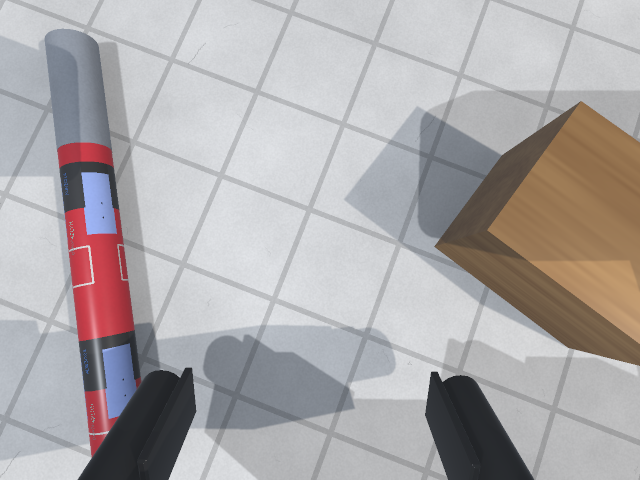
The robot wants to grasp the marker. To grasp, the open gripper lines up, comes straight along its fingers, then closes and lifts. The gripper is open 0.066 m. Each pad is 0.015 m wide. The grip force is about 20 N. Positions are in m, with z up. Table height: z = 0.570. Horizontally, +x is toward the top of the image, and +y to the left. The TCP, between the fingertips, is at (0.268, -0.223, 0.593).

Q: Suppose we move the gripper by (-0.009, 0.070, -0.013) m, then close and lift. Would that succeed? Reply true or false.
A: true

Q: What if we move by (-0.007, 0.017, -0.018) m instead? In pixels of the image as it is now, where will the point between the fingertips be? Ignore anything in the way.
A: (260, 396)

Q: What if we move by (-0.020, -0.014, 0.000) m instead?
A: (361, 463)
